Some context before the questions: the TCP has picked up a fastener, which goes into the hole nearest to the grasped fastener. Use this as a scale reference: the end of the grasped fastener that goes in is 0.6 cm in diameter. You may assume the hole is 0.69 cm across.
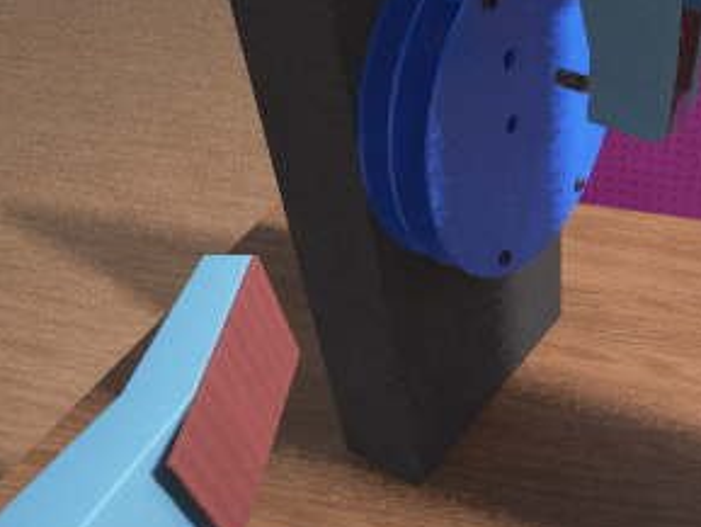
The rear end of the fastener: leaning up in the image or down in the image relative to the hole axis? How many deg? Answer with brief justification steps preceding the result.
Tip at (557, 76)
30 mm back along its center line: (643, 102)
If it were straight, that would be at (644, 96)
The difference has a component of 5.8 px down in the image
At about 3.36 px/mm, that's 5.8 / 3.36 = 1.7 mm
Its rear end leans asin(1.7 / 30) = 3° that way, so its tip points up in the image
Final answer: 3 degrees down
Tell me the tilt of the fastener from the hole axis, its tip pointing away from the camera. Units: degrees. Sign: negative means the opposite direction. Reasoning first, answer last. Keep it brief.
If it were straight, the fastener would be seen about 63° from end-on
It's seen about 64° from end-on
Its rear end leans 64 - 63 = 1° away from the camera, so its tip points toward the camera
Final answer: -1
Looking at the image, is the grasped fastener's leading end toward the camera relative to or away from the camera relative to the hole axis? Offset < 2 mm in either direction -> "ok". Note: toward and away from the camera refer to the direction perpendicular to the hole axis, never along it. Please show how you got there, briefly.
Tip at (557, 76), hole at (509, 59)
Gap along the axis ≈ 15.9 mm
Pushed straight in, it lands at (515, 66)
Its miss has a component of 6.8 px away from the camera
Scale that way ≈ 1.57 px/mm
Offset = 6.8 / 1.57 = 4.3 mm
Final answer: Away
